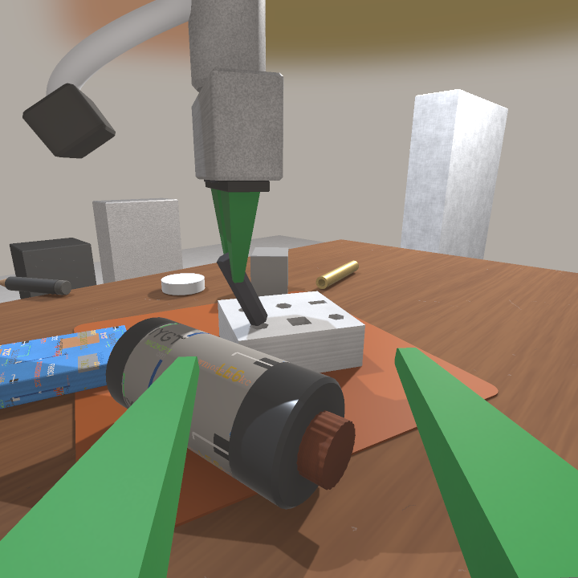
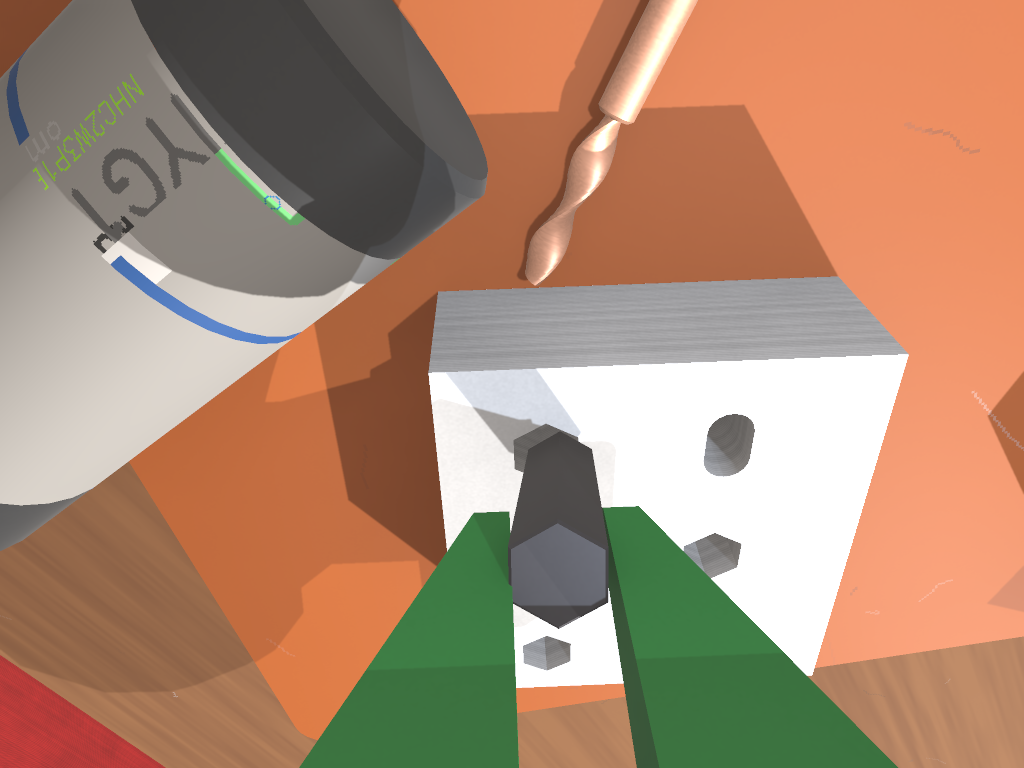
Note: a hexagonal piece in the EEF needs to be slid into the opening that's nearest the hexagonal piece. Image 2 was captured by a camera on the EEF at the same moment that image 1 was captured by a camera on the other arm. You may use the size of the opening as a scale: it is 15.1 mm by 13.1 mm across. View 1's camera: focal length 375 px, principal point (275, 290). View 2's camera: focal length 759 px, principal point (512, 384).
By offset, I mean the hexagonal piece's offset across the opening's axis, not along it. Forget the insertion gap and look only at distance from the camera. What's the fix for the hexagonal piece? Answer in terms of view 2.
Move it toward the camera.

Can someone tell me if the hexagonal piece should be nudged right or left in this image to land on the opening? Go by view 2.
It should be nudged left.

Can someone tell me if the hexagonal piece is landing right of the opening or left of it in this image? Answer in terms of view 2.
It's landing right of it.

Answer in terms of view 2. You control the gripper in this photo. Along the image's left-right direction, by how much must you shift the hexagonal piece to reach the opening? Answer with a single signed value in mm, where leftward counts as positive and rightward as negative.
+2.6 mm

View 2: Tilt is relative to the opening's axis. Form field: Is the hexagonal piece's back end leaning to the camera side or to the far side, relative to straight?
The back end leans 26° to the camera side.

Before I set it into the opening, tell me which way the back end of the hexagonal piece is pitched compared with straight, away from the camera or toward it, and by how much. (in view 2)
Toward the camera by 26°

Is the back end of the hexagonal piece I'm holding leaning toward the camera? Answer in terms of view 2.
Yes.

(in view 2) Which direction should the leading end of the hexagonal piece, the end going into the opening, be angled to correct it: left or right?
left
